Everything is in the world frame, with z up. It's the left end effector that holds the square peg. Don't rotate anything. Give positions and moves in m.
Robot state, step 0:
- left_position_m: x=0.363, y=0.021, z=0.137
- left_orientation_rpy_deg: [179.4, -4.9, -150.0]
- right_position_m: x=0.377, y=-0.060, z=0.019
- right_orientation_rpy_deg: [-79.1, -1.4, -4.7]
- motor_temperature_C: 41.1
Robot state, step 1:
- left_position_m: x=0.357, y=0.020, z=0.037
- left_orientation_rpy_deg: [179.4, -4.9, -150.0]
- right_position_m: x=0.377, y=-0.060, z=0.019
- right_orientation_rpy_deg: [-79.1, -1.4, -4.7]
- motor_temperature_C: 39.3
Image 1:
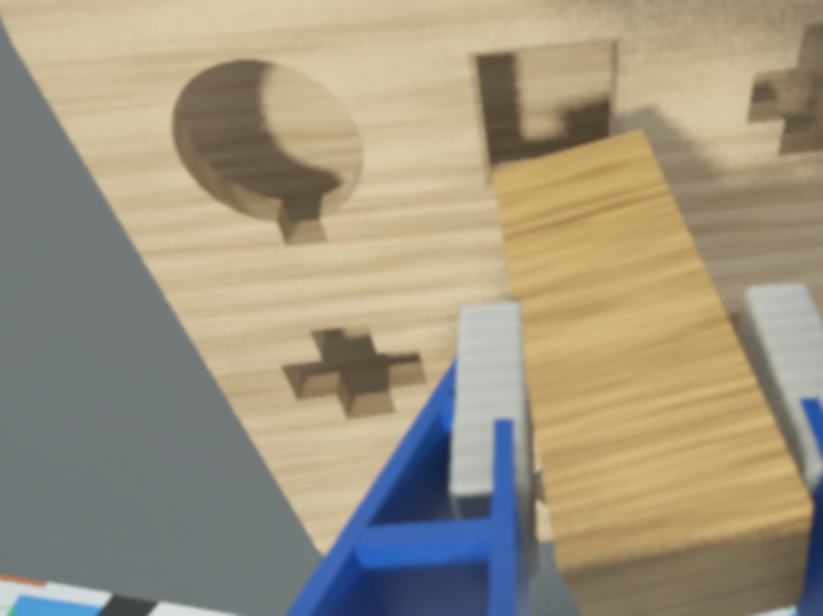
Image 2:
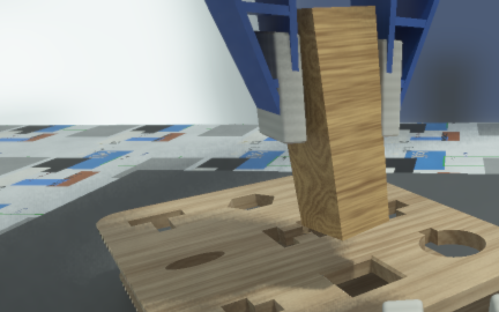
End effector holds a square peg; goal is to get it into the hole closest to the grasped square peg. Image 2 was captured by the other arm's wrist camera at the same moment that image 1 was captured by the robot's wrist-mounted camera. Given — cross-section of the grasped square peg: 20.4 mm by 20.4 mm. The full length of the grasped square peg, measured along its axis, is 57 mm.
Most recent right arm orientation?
[-79.1, -1.4, -4.7]
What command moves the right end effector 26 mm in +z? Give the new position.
x=0.377, y=-0.060, z=0.045
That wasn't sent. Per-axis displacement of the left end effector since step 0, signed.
x=-0.006, y=-0.001, z=-0.100
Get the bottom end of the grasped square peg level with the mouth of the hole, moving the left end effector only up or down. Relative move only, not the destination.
x=0.000, y=0.000, z=-0.018
